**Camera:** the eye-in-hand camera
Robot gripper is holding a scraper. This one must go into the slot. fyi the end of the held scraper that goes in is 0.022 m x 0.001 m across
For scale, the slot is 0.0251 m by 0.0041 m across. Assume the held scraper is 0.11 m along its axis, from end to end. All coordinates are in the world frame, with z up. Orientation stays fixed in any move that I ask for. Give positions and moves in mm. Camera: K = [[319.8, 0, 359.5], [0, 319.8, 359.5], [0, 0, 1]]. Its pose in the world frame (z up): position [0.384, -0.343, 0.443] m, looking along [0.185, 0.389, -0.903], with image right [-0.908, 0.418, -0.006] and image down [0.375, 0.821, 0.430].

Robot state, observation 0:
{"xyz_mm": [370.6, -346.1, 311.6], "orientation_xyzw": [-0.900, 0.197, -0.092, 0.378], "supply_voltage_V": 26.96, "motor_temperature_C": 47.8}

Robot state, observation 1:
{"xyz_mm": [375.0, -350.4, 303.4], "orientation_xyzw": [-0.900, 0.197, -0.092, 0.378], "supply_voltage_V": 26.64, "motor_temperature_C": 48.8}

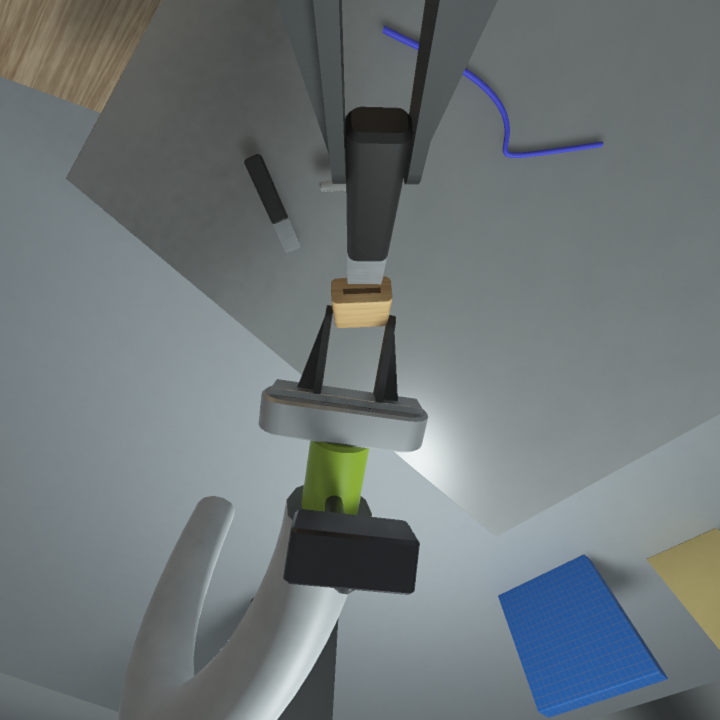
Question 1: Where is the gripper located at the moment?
[375.0, -350.4, 303.4]

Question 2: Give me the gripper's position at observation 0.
[370.6, -346.1, 311.6]

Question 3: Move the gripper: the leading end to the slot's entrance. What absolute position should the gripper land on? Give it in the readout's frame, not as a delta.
[378.8, -345.9, 298.8]
